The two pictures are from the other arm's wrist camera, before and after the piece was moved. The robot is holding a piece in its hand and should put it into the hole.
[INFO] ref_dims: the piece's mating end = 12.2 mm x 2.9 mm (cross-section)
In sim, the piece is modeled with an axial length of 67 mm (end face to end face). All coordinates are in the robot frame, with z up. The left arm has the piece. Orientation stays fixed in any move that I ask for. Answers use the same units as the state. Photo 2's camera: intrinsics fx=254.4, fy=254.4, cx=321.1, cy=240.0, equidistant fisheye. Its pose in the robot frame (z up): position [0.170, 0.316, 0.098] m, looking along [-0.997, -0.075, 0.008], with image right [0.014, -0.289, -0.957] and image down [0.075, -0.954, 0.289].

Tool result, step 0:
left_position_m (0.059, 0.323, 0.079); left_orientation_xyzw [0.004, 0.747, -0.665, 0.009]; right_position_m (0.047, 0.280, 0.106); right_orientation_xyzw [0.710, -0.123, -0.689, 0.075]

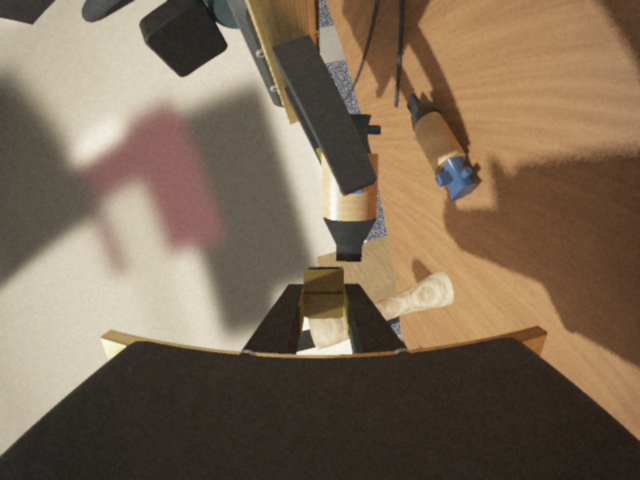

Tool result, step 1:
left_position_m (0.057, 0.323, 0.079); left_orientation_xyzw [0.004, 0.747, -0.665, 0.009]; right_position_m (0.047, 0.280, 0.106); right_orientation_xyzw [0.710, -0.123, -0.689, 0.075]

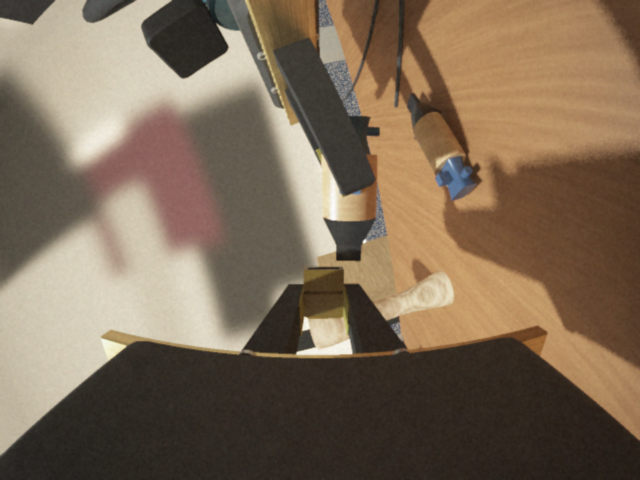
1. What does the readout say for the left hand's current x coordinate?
0.057

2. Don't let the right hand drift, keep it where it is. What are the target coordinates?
(0.047, 0.280, 0.106)
